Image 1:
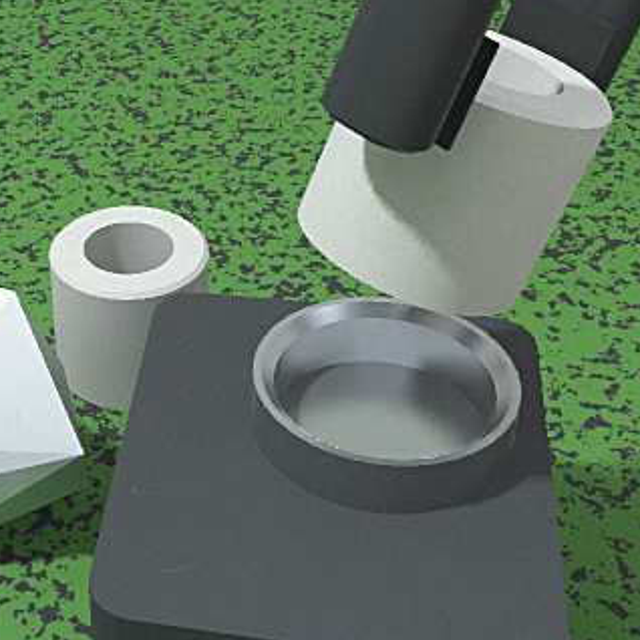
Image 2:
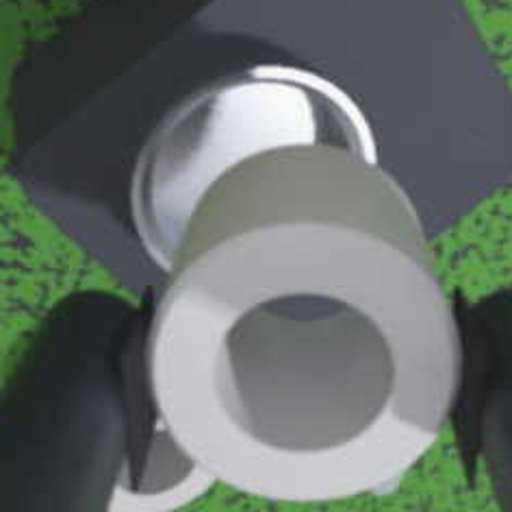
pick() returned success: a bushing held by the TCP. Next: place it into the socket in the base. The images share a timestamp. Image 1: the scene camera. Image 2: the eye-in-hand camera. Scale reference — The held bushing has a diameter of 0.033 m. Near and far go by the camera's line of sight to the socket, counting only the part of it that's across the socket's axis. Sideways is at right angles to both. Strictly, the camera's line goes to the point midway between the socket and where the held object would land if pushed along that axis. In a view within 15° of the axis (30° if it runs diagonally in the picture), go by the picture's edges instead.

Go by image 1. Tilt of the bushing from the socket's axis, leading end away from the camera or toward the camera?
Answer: toward
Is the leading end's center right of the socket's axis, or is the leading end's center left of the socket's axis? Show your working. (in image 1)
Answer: Leading end at (406, 250), socket at (384, 374)
Gap along the axis ≈ 24.4 mm
Pushed straight in, it lands at (392, 377)
Its miss has a component of 8.9 px right
Scale that way ≈ 6.7 px/mm
Offset = 8.9 / 6.7 = 1.3 mm
Answer: right
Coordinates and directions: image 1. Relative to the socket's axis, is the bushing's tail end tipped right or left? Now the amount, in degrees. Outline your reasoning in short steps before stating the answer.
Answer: Leading end at (406, 250)
30 mm back along its center line: (494, 65)
If it were straight, that would be at (425, 67)
The difference has a component of 69.9 px right
At about 7.84 px/mm, that's 69.9 / 7.84 = 8.9 mm
Its tail end leans asin(8.9 / 30) = 17° that way, so its leading end points left
Answer: right, 17°
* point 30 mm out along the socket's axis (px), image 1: (400, 215)
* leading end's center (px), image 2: (303, 259)
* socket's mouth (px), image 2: (258, 188)
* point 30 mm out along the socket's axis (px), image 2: (319, 289)
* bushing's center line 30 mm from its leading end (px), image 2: (303, 374)
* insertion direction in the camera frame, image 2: [-0.33, -0.47, 0.82]
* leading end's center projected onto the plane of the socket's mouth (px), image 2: (256, 181)
